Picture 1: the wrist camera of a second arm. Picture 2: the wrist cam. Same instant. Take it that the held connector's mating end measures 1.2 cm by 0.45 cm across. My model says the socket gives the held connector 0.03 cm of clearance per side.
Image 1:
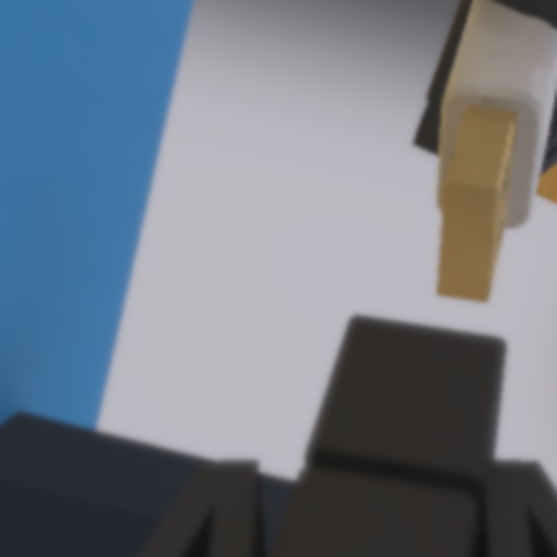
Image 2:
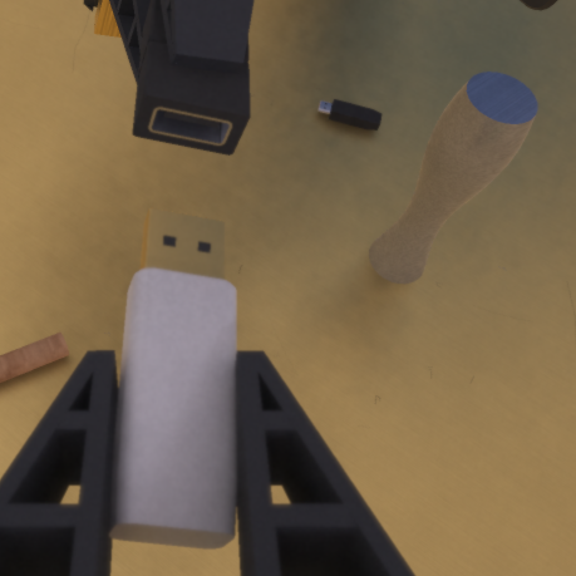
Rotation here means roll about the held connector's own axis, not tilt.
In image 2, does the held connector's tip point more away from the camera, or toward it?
away
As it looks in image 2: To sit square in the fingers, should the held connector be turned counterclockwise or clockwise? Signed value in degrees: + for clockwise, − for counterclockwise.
-14
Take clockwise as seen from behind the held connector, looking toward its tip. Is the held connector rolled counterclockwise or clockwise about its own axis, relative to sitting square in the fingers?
clockwise
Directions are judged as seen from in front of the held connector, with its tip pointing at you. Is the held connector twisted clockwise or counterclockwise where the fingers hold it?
counterclockwise
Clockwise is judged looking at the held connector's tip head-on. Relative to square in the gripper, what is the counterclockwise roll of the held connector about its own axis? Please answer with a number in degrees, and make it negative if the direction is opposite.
14
